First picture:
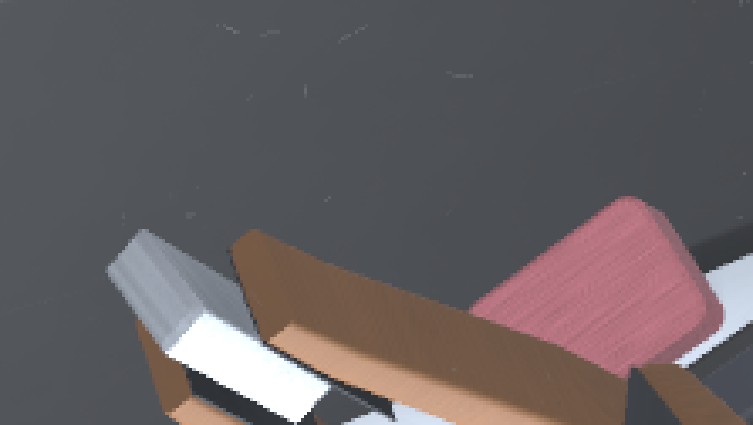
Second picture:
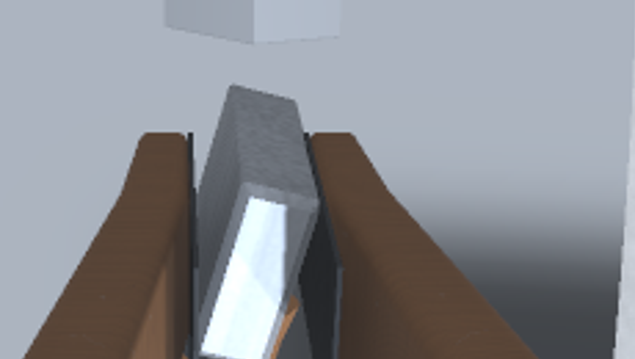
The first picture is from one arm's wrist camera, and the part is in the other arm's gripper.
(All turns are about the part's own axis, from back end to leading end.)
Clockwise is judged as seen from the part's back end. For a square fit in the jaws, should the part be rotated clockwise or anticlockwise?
anticlockwise
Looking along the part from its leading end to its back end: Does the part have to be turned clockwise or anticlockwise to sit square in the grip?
clockwise
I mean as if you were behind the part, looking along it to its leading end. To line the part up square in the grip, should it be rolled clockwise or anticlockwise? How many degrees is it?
anticlockwise, 15 deg
